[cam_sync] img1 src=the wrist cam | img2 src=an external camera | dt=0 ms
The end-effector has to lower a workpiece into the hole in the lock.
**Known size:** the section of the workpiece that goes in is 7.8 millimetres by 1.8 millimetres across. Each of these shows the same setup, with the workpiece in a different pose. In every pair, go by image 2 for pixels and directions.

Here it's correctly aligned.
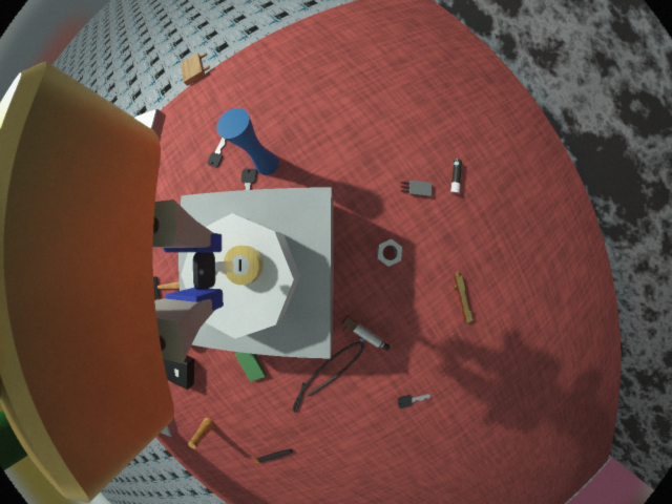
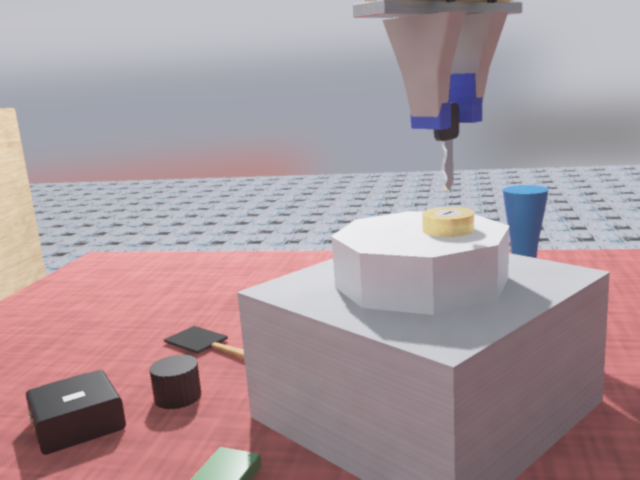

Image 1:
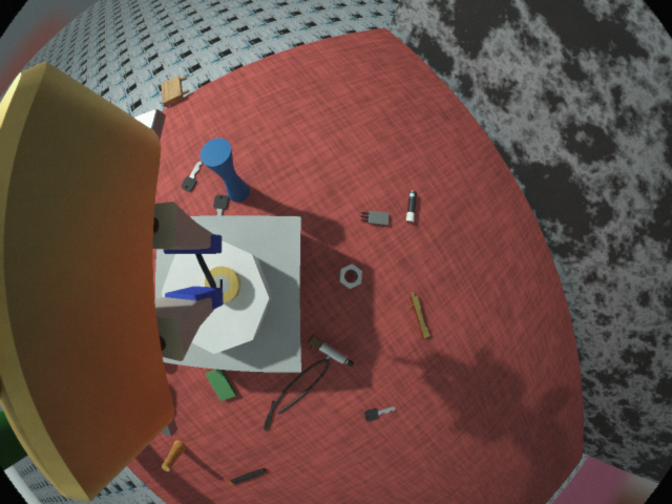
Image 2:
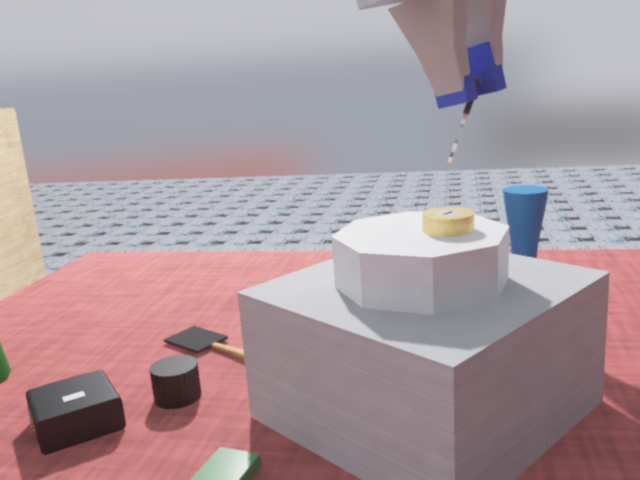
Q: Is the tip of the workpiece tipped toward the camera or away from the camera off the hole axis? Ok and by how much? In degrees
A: away, 1°
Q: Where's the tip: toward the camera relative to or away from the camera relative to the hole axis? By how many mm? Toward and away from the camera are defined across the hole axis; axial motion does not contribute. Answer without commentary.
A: away, 1.1 mm
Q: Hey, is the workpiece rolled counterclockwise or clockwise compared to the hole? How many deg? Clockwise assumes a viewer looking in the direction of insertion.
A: counterclockwise, 31°
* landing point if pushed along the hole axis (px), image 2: (450, 212)

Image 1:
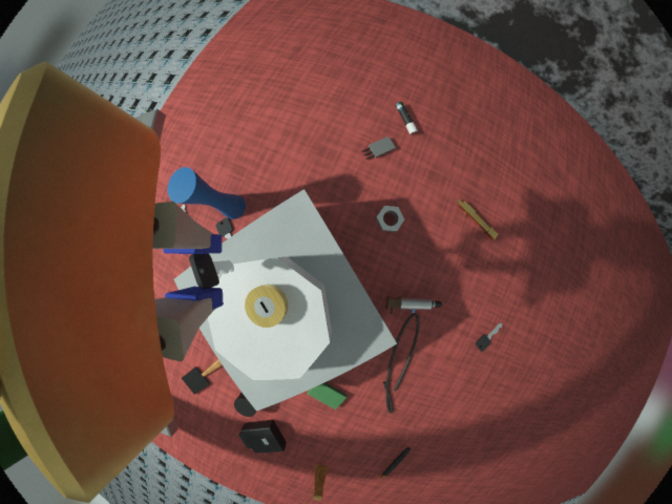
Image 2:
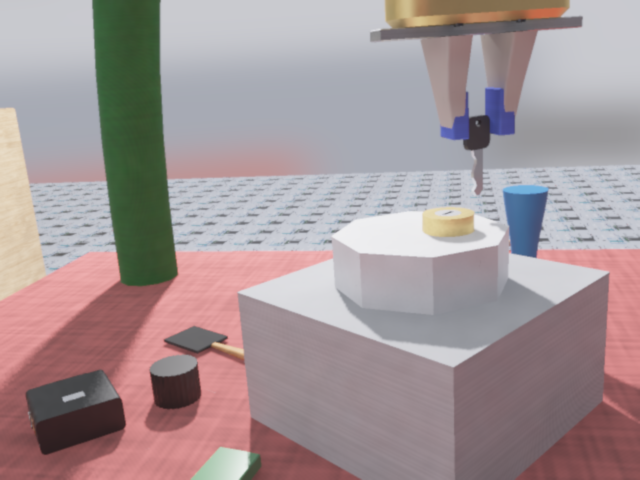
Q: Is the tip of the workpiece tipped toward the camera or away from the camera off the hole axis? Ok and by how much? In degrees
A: away, 1°
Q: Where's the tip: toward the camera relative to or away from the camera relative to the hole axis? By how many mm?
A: away, 29.0 mm
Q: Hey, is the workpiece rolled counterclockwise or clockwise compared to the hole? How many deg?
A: clockwise, 10°
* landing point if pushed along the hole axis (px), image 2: (477, 200)
